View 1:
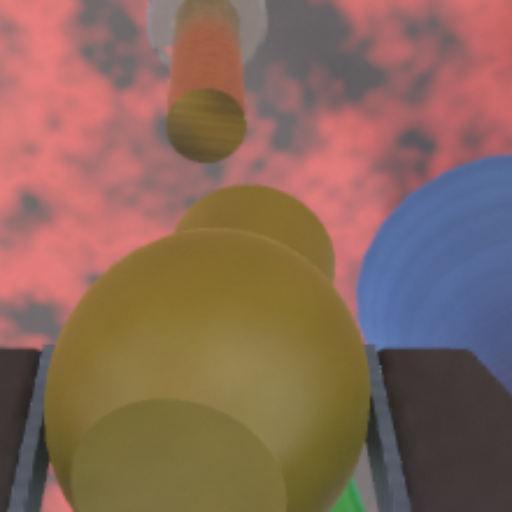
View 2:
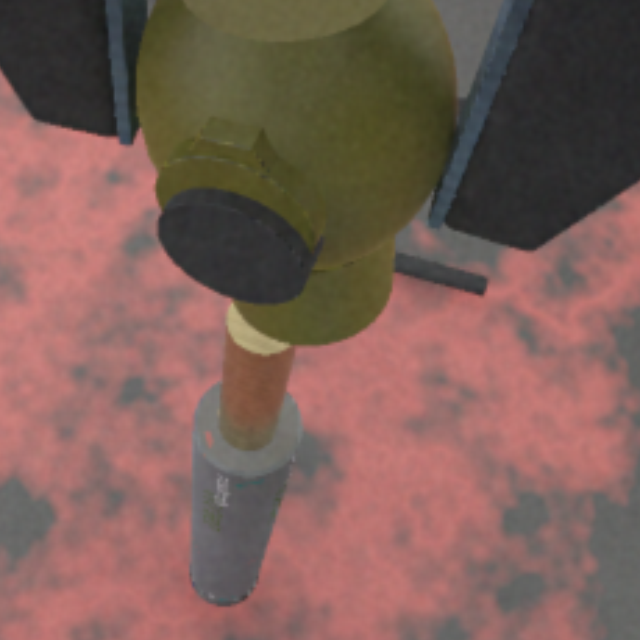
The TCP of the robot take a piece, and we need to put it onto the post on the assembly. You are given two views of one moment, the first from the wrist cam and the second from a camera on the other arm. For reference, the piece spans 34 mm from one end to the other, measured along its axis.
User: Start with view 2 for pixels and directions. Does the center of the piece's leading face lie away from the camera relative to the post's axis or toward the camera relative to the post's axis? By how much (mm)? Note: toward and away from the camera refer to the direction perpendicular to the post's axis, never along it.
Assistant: 4.7 mm toward

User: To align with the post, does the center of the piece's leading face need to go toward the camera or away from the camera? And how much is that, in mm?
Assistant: 4.7 mm away

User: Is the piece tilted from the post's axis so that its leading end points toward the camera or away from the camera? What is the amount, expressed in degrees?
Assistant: 5° toward

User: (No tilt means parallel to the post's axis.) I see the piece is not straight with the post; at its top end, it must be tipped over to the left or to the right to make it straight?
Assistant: It must be tipped to the right.

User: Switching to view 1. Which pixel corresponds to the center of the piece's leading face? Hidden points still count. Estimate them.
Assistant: [252, 261]

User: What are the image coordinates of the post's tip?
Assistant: [206, 126]

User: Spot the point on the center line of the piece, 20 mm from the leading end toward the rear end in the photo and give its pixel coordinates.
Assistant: [214, 379]

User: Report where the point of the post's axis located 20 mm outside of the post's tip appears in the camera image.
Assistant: [205, 220]

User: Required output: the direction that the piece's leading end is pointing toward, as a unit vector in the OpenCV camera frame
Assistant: [0.17, -0.43, 0.89]

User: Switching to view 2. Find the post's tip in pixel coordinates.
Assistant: [264, 320]

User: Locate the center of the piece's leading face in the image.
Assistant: [310, 278]

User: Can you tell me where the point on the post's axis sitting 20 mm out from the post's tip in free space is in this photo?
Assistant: [279, 221]

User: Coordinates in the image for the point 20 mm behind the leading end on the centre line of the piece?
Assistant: [299, 119]

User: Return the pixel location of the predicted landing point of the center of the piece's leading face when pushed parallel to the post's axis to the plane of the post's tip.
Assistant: [290, 366]

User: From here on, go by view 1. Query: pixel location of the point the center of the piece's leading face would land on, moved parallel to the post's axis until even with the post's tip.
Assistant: [246, 166]

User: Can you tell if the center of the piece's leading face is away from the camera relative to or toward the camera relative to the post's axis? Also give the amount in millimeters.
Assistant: 4.5 mm away
